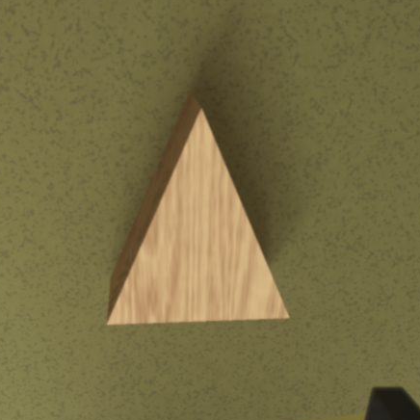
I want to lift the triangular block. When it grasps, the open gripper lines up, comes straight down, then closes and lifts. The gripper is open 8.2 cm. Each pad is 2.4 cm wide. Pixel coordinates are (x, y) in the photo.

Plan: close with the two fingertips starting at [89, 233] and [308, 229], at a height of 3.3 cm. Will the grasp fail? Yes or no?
No
